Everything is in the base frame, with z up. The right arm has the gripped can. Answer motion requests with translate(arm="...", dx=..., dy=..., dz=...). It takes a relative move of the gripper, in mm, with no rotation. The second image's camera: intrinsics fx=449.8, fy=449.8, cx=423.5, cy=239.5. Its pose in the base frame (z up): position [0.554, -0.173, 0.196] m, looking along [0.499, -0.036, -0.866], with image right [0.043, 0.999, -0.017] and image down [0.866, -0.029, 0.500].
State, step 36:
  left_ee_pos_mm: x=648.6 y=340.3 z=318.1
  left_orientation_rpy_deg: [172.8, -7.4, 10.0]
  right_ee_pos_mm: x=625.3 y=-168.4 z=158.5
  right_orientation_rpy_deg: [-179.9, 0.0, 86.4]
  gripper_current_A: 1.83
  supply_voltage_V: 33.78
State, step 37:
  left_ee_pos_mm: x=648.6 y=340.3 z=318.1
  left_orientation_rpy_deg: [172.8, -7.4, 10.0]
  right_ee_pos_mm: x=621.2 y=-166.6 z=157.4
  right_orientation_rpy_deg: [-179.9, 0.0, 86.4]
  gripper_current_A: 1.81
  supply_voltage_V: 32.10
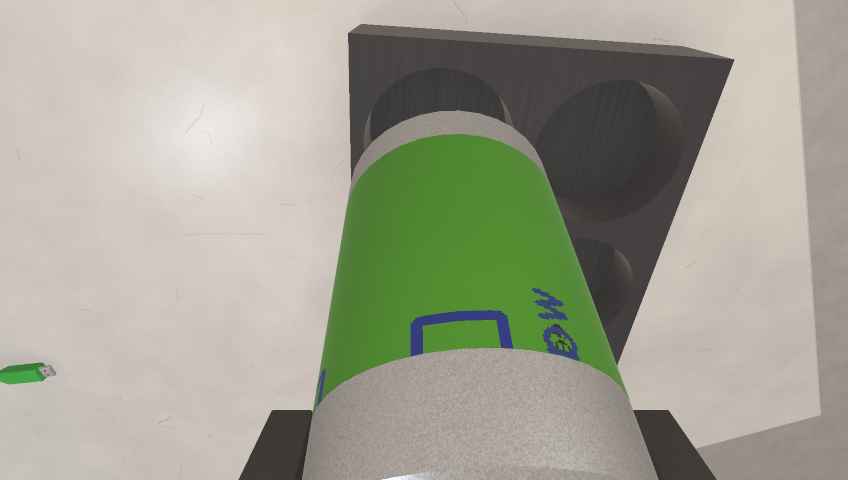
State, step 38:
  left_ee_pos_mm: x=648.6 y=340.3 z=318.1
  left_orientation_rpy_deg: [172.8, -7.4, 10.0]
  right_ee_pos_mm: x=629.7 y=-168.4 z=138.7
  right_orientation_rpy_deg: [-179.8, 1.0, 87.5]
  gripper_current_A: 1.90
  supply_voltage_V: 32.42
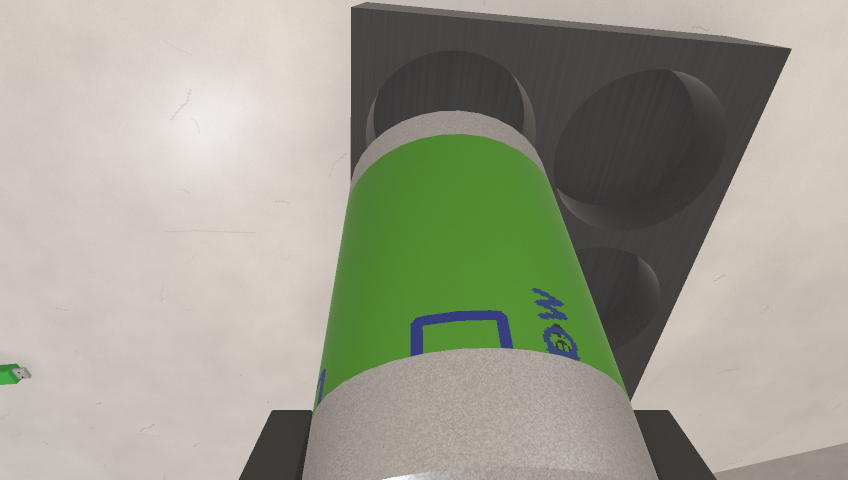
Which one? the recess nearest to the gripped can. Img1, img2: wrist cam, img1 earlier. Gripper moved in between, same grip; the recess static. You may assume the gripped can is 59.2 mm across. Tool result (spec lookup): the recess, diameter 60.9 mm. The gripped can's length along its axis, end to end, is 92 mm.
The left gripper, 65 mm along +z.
translate(arm="left", dx=0.0, dy=0.0, dz=65.0)
